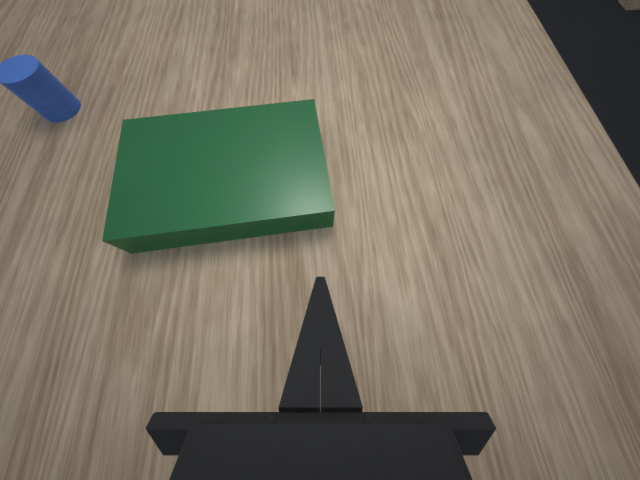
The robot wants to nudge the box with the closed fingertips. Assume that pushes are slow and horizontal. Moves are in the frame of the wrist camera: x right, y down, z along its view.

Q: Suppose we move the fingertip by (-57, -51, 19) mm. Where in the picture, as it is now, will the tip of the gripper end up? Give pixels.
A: (247, 211)

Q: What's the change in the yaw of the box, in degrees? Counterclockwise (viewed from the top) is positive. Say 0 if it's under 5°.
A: 0
